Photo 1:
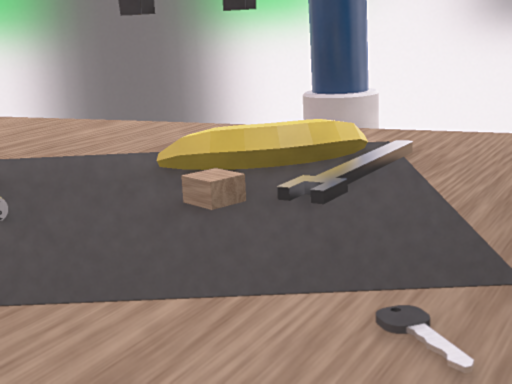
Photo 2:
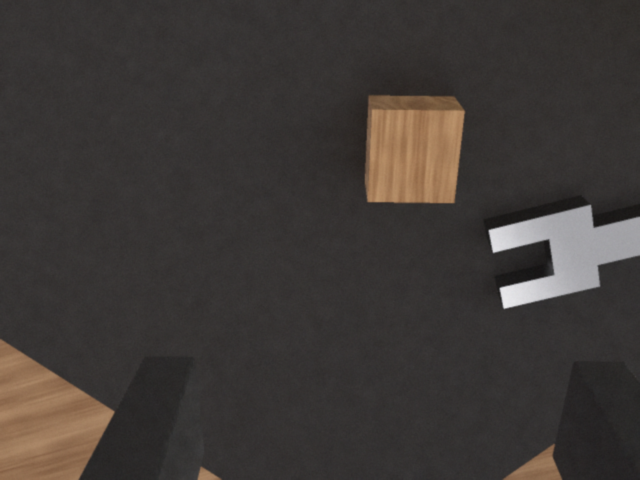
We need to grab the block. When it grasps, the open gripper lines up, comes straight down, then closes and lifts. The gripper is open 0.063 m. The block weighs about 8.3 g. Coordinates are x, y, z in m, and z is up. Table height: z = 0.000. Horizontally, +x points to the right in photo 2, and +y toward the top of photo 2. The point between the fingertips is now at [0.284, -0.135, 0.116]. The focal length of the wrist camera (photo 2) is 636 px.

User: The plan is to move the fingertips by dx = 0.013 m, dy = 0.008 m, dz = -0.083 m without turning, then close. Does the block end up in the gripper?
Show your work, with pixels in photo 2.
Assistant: Open fingertips: [294, 187] and [515, 189]
Their height above the table: 0.033 m
Way in: clear.
Between the pads: nothing. They close 0.016 m short of it.
Answer: No.

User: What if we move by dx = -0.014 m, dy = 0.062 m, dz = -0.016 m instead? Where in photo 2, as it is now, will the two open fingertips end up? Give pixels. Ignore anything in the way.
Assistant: [95, 18] and [505, 21]
